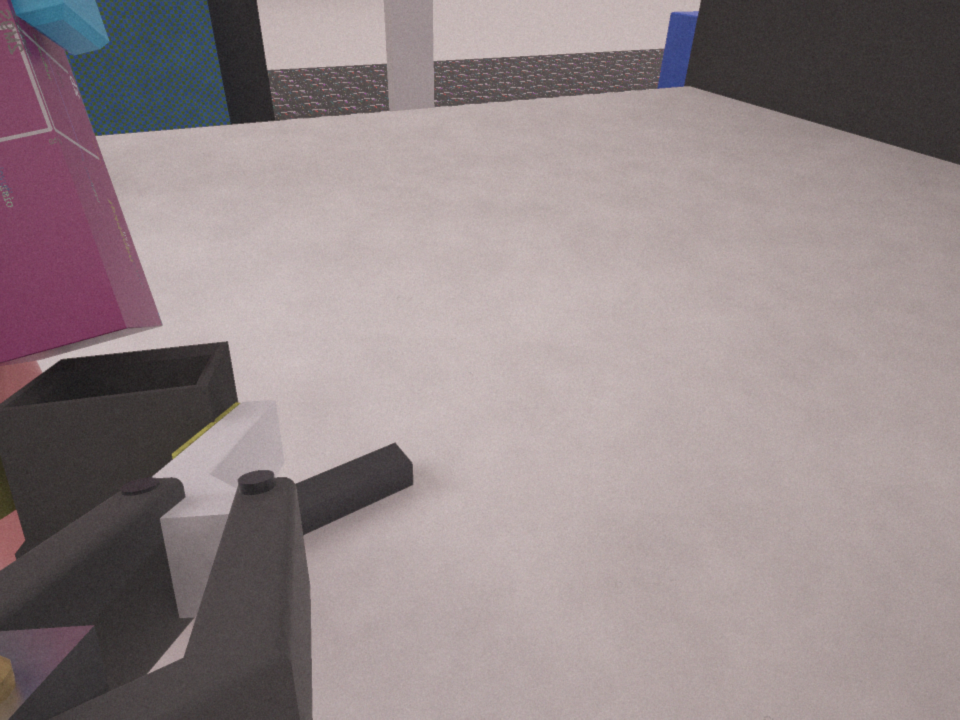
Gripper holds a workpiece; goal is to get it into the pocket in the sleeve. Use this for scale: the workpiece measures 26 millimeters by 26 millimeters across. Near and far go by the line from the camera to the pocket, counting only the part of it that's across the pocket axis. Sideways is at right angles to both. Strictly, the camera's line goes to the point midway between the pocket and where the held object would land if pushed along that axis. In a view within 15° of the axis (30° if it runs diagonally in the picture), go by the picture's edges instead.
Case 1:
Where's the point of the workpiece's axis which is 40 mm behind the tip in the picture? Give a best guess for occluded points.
[5, 148]
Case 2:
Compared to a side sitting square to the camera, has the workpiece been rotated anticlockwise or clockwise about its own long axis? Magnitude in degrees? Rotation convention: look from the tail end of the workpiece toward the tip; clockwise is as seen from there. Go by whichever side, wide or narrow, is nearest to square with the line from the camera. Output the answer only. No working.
Clockwise, 19°
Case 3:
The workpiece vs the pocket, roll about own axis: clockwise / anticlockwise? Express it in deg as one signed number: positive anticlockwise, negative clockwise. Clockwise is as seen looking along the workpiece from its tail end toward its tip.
0
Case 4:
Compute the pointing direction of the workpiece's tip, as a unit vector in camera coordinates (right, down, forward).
[0.28, 0.95, 0.13]
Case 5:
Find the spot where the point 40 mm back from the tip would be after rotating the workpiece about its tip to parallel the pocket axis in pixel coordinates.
[30, 136]
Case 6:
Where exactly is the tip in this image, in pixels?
[80, 345]
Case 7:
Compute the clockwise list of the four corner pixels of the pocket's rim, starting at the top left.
[20, 402], [73, 361], [209, 346], [189, 382]
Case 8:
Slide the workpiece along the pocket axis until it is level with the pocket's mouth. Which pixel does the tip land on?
[86, 370]
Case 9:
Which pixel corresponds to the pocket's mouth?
[127, 371]
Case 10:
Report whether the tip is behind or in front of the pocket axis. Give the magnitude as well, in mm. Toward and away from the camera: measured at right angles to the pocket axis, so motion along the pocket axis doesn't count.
Behind, 6.8 mm
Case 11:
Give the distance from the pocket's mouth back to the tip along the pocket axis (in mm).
5.3 mm
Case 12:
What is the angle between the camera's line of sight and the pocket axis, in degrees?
76°
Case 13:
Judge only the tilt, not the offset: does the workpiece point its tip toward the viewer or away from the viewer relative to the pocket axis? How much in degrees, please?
Toward, 14°
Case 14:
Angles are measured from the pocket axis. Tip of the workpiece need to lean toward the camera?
No
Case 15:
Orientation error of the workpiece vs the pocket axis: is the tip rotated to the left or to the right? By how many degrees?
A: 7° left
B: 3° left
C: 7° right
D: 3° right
C
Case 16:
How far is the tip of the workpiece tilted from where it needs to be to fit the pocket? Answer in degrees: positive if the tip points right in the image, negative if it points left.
+7°
